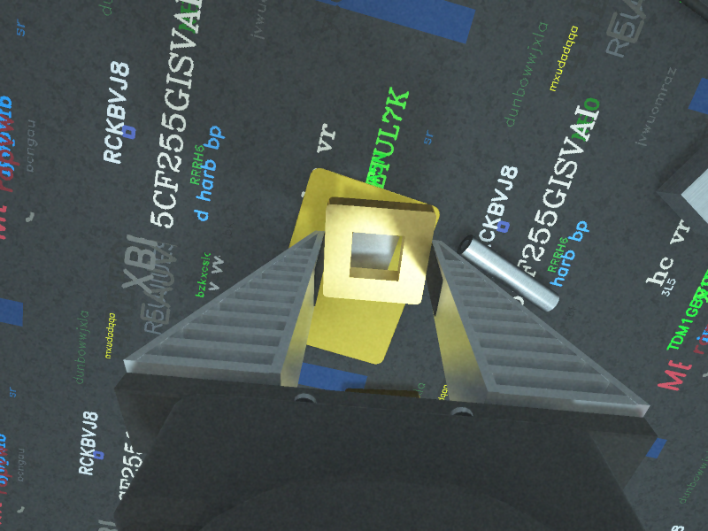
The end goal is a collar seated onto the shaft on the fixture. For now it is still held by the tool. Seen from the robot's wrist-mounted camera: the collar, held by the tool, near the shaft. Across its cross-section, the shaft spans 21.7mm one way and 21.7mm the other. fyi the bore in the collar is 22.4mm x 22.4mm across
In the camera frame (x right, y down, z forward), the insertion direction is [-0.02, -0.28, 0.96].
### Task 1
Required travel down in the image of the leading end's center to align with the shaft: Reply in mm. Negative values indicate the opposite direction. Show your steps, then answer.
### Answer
Leading end at (376, 247), shaft at (370, 251)
Gap along the axis ≈ 7.8 mm
Pushed straight on, it lands at (374, 243)
Its miss has a component of 7.0 px up in the image
Scale that way ≈ 2.04 px/mm
Offset = 7.0 / 2.04 = 3.4 mm
Answer: 3.4
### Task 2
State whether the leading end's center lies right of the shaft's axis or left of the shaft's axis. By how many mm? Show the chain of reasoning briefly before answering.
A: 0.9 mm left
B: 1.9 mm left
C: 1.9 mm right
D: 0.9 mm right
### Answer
Leading end at (376, 247), shaft at (370, 251)
Gap along the axis ≈ 7.8 mm
Pushed straight on, it lands at (374, 243)
Its miss has a component of 3.9 px right
Scale that way ≈ 2.09 px/mm
Offset = 3.9 / 2.09 = 1.9 mm
Answer: C
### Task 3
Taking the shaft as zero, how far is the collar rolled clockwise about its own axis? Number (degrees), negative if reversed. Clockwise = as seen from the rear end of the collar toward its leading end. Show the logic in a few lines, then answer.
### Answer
Across its leading end, its midline runs from (326, 243) to (425, 251)
Matched to the shaft, that would run from (328, 232) to (422, 262)
So it's rolled about 14° counterclockwise
Answer: -14
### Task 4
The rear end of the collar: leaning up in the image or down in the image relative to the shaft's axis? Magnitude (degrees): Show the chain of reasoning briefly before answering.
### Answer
Leading end at (376, 247)
10 mm back along its center line: (376, 257)
If it were straight, that would be at (378, 252)
The difference has a component of 5.0 px down in the image
At about 2.23 px/mm, that's 5.0 / 2.23 = 2.2 mm
Its rear end leans asin(2.2 / 10) = 13° that way, so its leading end points up in the image
Answer: down, 13°
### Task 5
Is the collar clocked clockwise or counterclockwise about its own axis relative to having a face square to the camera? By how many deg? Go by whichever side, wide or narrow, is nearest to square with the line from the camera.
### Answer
clockwise, 6°
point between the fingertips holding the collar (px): (376, 251)
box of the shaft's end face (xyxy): [342, 222, 399, 278]
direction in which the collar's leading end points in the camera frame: [0.05, -0.48, 0.87]
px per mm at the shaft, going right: 2.1
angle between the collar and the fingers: 0°
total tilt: 14°
